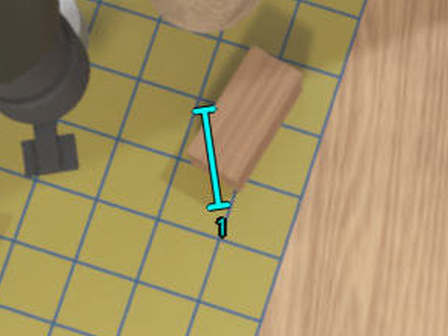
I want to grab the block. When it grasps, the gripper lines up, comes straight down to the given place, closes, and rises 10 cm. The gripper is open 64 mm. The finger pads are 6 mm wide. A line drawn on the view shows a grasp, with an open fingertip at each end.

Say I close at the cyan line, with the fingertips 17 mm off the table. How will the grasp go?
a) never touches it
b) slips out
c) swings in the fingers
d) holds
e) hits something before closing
b
